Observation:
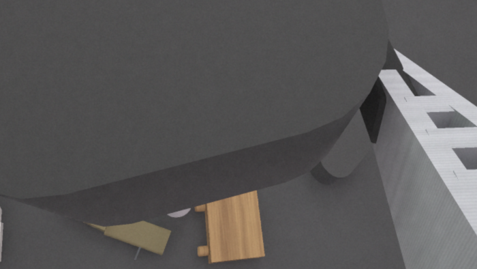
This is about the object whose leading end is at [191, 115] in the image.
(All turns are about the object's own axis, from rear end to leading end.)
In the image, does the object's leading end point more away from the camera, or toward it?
Away

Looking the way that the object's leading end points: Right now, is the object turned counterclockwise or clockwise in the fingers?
Counterclockwise

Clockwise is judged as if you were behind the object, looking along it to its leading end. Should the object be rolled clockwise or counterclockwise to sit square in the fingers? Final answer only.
Clockwise
